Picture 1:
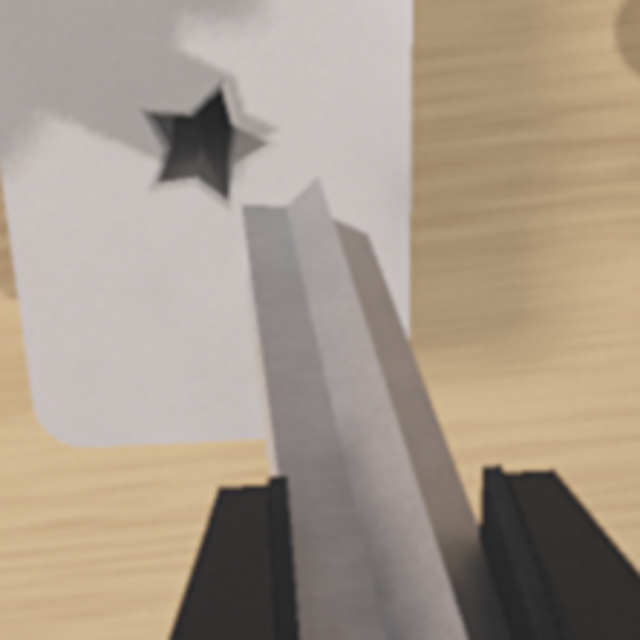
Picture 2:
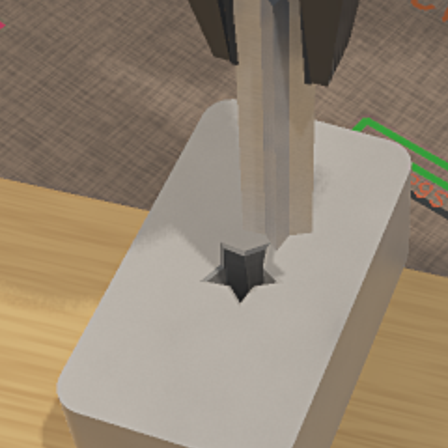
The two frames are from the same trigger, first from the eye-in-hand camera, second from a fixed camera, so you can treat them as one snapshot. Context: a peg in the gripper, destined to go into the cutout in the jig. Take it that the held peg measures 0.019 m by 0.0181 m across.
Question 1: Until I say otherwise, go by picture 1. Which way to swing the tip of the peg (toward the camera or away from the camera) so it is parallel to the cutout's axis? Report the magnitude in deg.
Toward, 1°
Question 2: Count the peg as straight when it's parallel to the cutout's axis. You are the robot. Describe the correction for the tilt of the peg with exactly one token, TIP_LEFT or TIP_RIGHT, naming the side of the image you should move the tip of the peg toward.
TIP_RIGHT
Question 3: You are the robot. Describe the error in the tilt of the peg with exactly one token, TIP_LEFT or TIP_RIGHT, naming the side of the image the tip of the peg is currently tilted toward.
TIP_LEFT
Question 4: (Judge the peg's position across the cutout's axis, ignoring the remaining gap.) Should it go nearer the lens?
Yes
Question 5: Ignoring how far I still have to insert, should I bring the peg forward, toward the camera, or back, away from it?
I should bring it forward.
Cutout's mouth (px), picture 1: (205, 148)
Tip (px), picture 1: (299, 238)
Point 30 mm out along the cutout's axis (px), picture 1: (201, 220)
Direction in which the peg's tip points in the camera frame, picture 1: [-0.07, -0.37, 0.93]
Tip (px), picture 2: (278, 222)
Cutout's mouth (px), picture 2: (242, 270)
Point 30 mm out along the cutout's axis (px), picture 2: (235, 210)
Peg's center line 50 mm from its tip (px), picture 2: (277, 103)
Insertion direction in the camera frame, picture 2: [-0.03, 0.60, 0.80]
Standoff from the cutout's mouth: 33.3 mm
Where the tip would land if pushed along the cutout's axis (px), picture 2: (284, 289)
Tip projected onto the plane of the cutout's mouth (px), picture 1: (288, 156)
